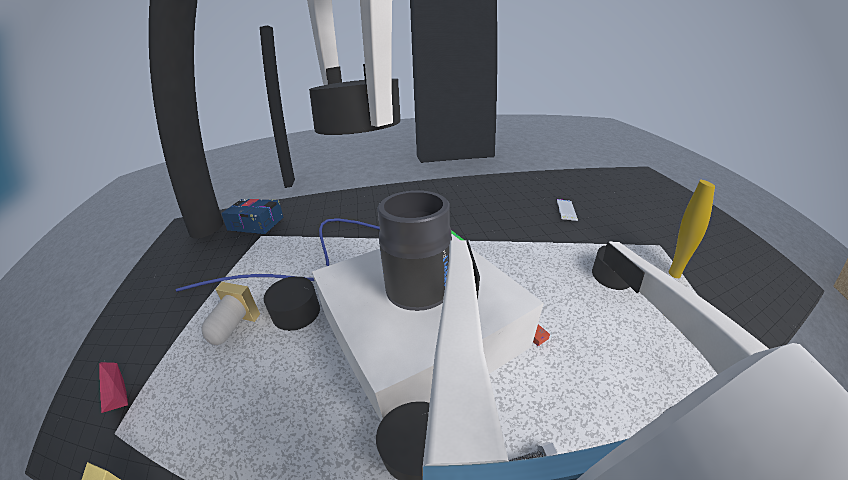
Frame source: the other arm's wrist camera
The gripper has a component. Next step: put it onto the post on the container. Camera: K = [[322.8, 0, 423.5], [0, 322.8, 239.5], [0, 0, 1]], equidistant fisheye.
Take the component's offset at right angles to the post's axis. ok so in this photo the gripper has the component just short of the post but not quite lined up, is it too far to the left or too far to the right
too far to the left

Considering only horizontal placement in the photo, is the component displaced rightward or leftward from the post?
It's displaced leftward.
